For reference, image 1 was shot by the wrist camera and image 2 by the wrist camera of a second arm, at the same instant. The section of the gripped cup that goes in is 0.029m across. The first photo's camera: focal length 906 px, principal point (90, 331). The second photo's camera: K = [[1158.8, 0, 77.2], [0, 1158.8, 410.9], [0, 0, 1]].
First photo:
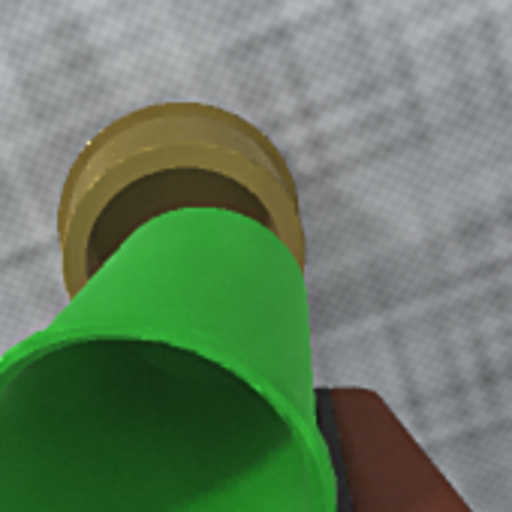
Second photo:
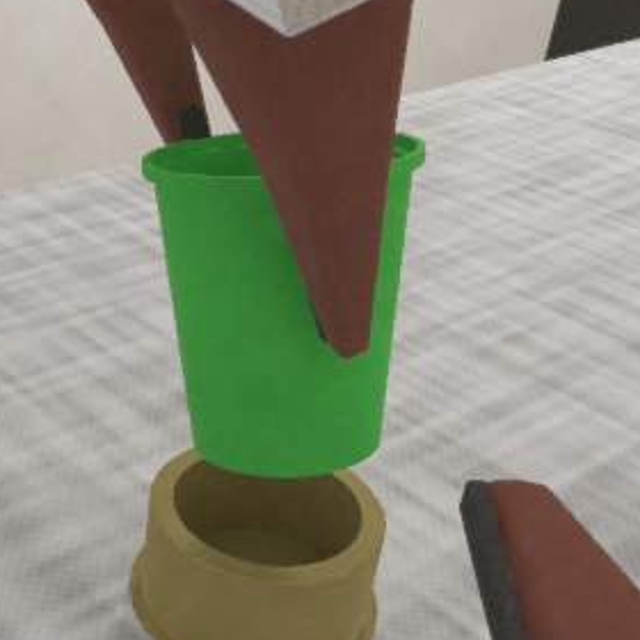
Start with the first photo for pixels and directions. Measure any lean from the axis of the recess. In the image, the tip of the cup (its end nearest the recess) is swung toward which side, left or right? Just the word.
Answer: right
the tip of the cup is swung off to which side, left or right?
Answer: right
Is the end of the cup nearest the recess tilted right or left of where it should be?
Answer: right
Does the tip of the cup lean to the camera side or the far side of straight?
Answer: It leans to the camera side, by 2°.
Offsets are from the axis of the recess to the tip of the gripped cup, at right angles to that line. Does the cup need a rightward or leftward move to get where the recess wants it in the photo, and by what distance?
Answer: Leftward, 2.5 mm
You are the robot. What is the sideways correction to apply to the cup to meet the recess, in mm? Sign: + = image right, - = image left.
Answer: -2.5 mm
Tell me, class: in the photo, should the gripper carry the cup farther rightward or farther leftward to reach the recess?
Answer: It should carry it farther leftward.
